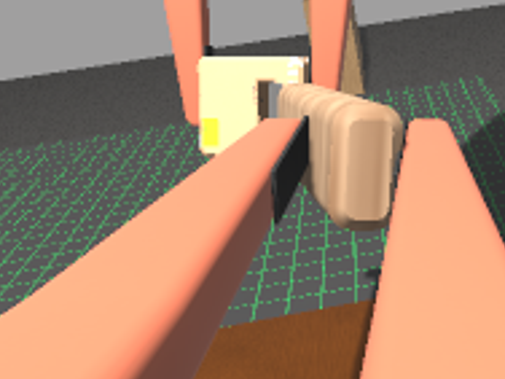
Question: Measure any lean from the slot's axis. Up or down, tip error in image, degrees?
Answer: Up 5°

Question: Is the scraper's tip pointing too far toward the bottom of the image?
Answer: No

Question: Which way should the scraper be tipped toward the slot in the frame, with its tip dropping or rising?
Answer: dropping

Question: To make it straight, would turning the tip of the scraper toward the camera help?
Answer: Yes

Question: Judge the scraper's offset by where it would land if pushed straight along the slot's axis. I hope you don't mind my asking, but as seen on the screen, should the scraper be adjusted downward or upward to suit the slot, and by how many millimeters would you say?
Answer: Downward, 1 mm

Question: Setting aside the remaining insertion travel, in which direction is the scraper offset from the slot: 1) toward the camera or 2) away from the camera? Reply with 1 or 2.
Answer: 1

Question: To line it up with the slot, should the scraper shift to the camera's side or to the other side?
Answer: the other side

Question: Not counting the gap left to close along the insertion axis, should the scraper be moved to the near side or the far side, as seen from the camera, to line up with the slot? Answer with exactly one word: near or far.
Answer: far
